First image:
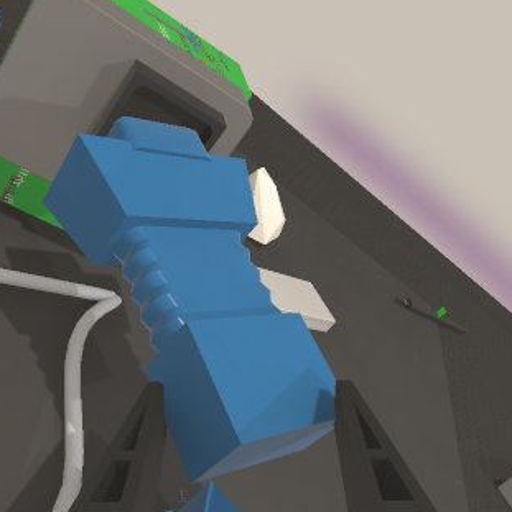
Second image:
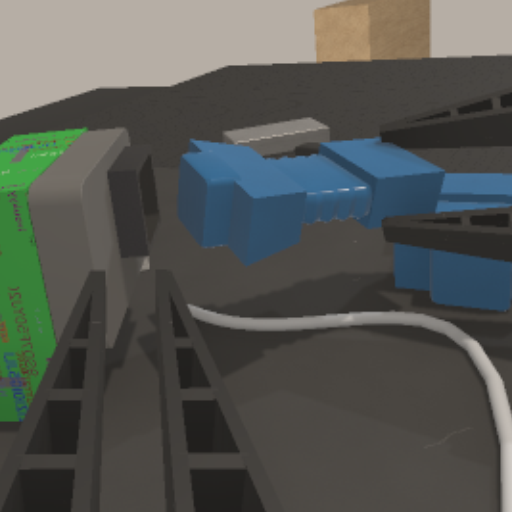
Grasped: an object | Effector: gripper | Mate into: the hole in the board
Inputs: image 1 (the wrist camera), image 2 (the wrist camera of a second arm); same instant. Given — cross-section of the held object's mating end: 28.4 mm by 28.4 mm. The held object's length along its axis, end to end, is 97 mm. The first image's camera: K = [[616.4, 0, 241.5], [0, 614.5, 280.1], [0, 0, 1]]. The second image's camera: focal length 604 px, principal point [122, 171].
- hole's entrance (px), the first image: [155, 142]
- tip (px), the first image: [138, 155]
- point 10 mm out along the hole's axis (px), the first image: [156, 155]
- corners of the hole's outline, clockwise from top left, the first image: [139, 82], [216, 129], [169, 194], [94, 154]
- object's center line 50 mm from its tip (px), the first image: [201, 287]
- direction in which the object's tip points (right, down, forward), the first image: [-0.41, -0.81, 0.42]
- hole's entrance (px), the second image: [149, 197]
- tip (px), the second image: [190, 200]
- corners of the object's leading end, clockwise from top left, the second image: [180, 154], [207, 181], [202, 248], [176, 215]
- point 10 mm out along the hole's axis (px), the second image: [174, 195]
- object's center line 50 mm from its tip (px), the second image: [307, 187]
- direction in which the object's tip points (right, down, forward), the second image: [-0.96, 0.09, -0.26]
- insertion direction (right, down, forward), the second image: [-0.97, 0.08, 0.23]
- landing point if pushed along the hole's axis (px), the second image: [147, 203]
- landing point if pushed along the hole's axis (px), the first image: [138, 131]

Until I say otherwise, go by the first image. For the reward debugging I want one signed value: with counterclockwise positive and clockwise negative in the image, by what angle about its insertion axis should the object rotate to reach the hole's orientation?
-7°

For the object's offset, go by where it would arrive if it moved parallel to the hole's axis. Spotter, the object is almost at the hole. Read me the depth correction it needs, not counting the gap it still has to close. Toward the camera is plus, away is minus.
-3.7 mm

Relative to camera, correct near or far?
Far

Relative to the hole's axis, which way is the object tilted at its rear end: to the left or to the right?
right

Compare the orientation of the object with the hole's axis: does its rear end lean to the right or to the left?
right

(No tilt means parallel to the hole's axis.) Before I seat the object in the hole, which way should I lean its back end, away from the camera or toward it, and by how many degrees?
Toward the camera, by 22 degrees.

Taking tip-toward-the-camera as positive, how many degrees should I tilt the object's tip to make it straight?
-22 degrees

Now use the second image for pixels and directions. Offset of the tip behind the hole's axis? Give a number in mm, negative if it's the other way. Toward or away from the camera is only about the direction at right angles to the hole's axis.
-6.2

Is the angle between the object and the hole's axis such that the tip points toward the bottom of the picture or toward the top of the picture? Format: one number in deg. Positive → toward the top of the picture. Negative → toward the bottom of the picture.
-2

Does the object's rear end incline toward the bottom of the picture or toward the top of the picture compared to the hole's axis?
up
